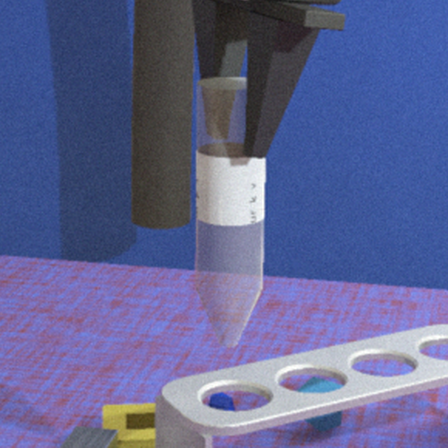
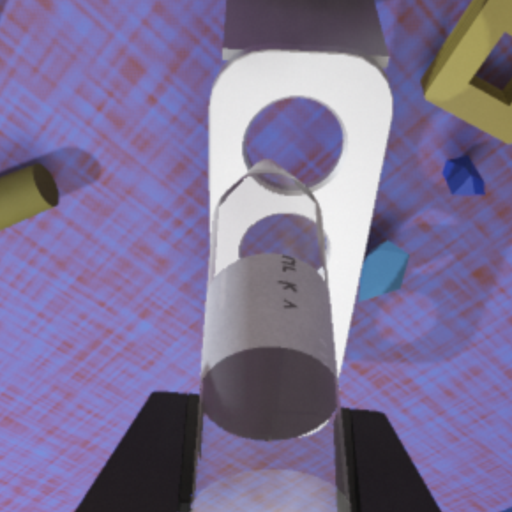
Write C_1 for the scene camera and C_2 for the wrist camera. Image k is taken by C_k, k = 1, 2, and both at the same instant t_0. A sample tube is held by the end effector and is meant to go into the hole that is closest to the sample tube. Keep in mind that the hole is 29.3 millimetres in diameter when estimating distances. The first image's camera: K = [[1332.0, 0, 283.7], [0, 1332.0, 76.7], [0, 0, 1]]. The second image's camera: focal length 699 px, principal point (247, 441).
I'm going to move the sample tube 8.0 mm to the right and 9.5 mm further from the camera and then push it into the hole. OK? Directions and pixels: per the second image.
Yes. It's already straight, so go ahead.
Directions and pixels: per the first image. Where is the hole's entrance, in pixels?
(235, 395)
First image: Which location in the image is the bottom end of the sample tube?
(228, 344)
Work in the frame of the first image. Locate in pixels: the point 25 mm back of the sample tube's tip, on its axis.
(229, 285)
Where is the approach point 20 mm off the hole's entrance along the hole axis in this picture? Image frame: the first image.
(235, 349)
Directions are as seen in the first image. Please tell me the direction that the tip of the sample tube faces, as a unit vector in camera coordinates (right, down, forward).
[-0.02, 0.98, 0.18]
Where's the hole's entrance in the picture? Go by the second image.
(294, 148)
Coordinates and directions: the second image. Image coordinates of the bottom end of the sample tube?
(267, 170)
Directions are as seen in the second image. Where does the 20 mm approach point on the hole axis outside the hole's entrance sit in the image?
(296, 186)
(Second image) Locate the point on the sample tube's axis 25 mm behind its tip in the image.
(267, 226)
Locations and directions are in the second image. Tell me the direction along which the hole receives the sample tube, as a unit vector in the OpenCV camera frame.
[0.01, -0.78, 0.62]
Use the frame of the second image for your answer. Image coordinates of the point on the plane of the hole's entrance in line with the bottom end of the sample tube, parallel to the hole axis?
(266, 119)
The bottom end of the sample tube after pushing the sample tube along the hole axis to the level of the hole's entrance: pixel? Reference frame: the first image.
(227, 407)
